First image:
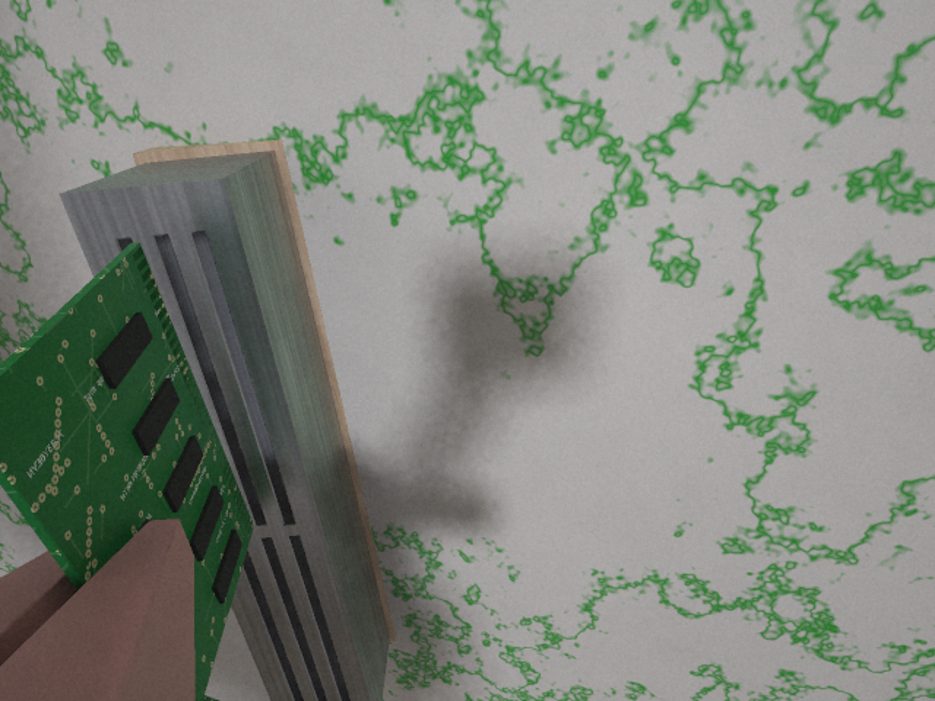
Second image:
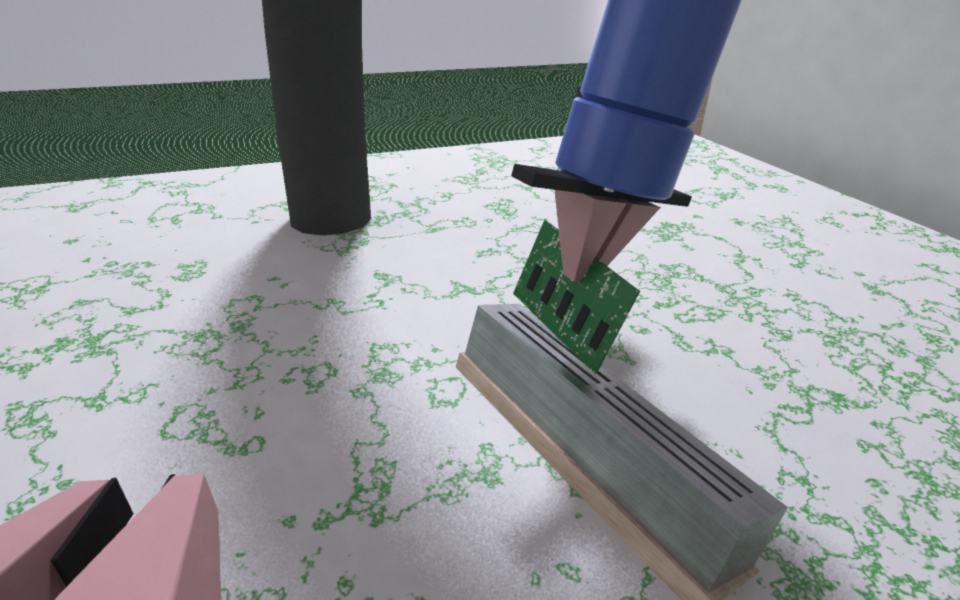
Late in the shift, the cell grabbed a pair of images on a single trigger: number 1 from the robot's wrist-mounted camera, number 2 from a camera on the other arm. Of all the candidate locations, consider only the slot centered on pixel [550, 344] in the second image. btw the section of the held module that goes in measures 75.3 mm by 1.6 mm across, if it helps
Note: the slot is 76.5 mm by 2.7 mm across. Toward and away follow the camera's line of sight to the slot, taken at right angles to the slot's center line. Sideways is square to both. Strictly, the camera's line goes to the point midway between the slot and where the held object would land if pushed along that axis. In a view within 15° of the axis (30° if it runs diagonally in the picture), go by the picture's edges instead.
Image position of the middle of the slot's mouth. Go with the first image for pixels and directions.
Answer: [217, 401]

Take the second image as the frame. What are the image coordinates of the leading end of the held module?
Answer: [551, 330]

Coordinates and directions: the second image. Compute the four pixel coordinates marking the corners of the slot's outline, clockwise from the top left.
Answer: [507, 312], [511, 311], [600, 382], [596, 382]

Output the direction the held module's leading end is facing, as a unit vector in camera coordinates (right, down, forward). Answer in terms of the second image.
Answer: [-0.34, 0.85, 0.41]

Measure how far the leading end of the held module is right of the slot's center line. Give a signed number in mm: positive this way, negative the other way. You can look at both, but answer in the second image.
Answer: -2

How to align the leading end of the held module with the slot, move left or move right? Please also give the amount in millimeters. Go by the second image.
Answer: 2 mm right

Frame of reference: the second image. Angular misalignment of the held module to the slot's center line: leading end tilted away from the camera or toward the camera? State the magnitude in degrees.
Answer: 1 deg away

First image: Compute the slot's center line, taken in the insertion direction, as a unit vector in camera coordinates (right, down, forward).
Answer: [-0.01, -0.47, 0.88]

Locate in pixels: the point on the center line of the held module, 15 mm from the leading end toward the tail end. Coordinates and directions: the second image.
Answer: [562, 306]

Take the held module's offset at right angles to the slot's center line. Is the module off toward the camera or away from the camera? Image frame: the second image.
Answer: away from the camera

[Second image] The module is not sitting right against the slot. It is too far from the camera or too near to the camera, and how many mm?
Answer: Too far from the camera, by 2 mm.

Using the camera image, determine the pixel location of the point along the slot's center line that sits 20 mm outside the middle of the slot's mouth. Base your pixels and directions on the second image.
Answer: [561, 310]

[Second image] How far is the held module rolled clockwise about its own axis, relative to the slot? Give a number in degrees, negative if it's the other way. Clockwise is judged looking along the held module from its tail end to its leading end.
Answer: +1

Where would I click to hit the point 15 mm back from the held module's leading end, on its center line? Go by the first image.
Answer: [178, 457]

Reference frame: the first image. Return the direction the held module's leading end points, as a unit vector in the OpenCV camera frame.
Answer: [-0.07, -0.55, 0.83]

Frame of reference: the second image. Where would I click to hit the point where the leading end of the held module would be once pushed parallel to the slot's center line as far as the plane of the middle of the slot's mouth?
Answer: [547, 341]

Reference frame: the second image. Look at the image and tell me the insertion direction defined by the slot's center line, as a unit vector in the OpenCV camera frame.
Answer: [-0.24, 0.89, 0.38]

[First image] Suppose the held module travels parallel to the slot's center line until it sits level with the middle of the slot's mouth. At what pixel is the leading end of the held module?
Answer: [215, 391]

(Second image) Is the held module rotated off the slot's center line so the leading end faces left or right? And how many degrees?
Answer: 6 deg left

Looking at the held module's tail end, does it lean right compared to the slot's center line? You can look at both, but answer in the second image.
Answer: yes

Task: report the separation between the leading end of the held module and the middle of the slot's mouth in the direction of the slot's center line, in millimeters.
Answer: 7

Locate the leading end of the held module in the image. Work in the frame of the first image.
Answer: [203, 408]

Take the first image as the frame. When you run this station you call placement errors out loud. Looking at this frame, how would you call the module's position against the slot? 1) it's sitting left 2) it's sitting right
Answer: 1

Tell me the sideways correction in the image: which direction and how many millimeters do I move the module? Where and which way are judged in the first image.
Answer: Right, 2 mm
